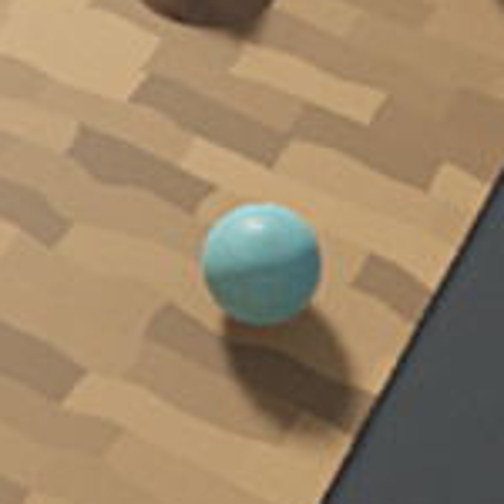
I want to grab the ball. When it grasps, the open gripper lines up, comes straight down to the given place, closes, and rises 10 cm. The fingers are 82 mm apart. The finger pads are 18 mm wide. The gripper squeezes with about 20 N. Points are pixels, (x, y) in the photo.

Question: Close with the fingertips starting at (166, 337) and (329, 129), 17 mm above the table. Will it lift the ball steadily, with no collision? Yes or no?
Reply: Yes
